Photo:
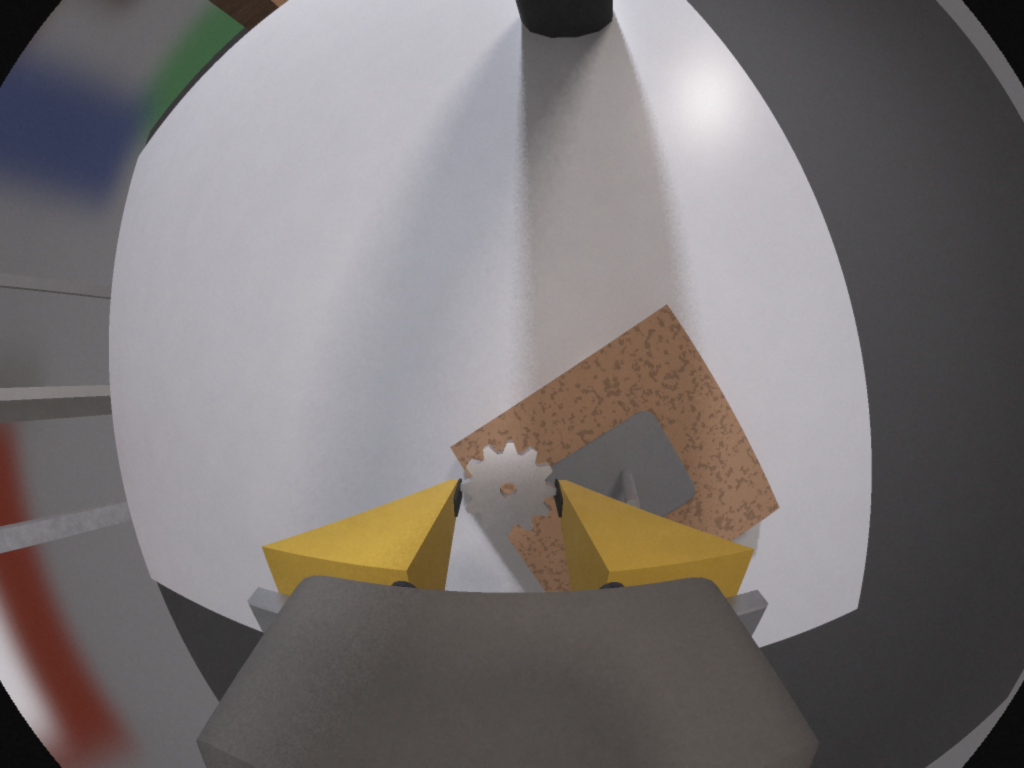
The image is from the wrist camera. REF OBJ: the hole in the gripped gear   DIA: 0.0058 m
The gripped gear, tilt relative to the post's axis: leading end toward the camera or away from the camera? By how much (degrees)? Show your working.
Leading end at (508, 485)
10 mm back along its center line: (508, 492)
If it were straight, that would be at (500, 493)
The difference has a component of 3.1 px toward the camera
At about 2.72 px/mm, that's 3.1 / 2.72 = 1.1 mm
Its back end leans asin(1.1 / 10) = 6° that way, so its leading end points away from the camera
Answer: 6° away
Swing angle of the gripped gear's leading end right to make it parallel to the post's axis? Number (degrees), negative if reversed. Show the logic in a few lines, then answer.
Leading end at (508, 485)
10 mm back along its center line: (508, 492)
If it were straight, that would be at (500, 493)
The difference has a component of 6.7 px right
At about 2.91 px/mm, that's 6.7 / 2.91 = 2.3 mm
Its back end leans asin(2.3 / 10) = 13° that way, so its leading end points left
Answer: 13
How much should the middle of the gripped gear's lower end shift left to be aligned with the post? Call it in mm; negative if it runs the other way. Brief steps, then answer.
Leading end at (508, 485), post at (632, 506)
Gap along the axis ≈ 4.4 mm
Pushed straight on, it lands at (511, 482)
Its miss has a component of 124.5 px left
Scale that way ≈ 2.71 px/mm
Offset = 124.5 / 2.71 = 45.9 mm
Answer: -45.9
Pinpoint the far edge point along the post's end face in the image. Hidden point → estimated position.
(630, 513)
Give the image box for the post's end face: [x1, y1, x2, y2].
[625, 499, 640, 513]
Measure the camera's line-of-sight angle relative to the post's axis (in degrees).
21
